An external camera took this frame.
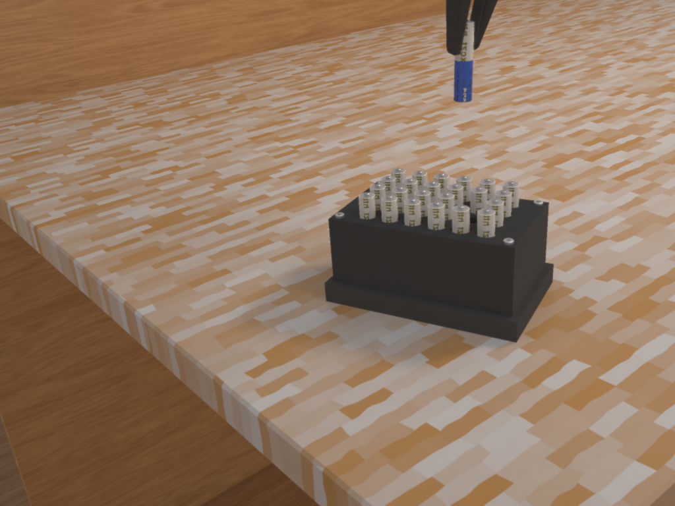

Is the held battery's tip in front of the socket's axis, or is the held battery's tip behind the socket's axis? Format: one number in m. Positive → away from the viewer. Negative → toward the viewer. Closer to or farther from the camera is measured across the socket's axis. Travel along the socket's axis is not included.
-0.0026
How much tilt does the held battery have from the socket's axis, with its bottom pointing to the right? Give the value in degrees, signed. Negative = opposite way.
-1
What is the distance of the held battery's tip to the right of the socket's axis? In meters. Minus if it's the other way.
-0.0047
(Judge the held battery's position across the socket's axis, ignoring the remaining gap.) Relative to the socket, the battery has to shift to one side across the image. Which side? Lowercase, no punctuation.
right
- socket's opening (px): (470, 219)
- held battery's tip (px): (462, 100)
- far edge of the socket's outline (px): (469, 215)
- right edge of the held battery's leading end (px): (471, 100)
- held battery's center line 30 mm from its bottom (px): (464, 47)
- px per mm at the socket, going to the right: 1.6
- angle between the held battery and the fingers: 15°
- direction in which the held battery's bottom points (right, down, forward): [0.04, 0.91, 0.41]
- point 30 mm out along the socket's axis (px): (470, 174)
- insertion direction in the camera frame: [0.07, 0.90, 0.44]
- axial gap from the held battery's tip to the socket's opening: 0.0764 m
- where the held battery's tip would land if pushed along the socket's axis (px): (462, 221)
